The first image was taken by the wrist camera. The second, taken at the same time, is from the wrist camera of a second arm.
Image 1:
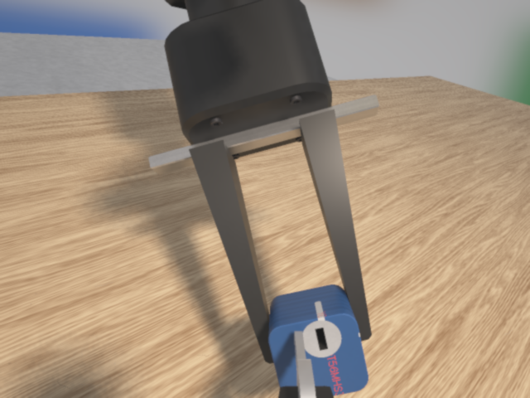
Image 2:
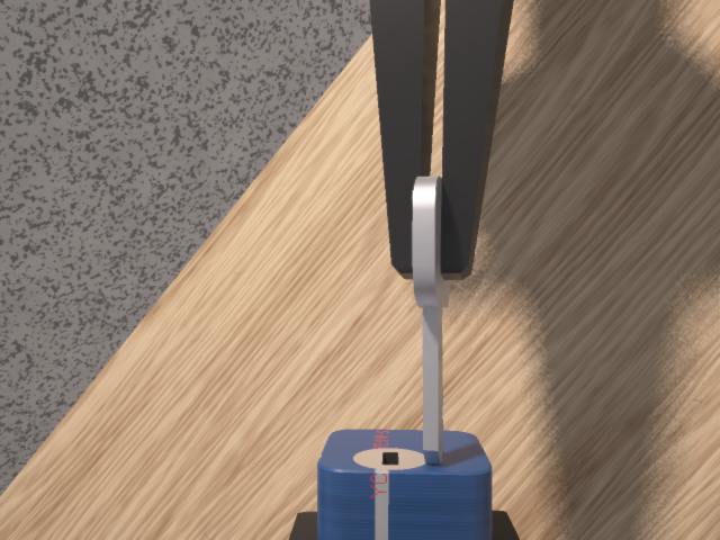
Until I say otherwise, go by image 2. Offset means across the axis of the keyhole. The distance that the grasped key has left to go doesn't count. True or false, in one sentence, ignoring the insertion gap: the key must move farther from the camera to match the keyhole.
True, it must move farther from the camera.
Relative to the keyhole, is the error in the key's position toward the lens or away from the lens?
Toward the lens
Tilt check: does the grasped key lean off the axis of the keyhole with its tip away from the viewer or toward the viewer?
Toward
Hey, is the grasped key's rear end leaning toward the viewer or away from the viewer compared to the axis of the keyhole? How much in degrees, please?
2.5° away
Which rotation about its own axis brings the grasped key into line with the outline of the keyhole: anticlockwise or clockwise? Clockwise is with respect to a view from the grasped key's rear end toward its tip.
Anticlockwise
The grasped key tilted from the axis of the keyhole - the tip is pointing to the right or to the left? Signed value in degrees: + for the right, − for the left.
0.2
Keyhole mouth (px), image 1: (321, 338)
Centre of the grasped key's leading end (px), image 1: (298, 337)
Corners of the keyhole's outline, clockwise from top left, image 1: (314, 328), (323, 327), (328, 348), (319, 350)
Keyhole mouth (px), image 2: (390, 458)
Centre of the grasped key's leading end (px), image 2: (433, 461)
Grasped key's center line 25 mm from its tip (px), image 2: (433, 327)
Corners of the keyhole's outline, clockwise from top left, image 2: (382, 452), (398, 452), (398, 465), (381, 465)
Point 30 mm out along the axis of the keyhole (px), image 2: (391, 300)
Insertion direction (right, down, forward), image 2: [0.00, 1.00, 0.00]
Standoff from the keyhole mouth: 0.2 mm
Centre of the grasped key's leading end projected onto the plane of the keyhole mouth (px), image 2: (433, 463)
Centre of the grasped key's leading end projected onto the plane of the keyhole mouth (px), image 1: (298, 337)
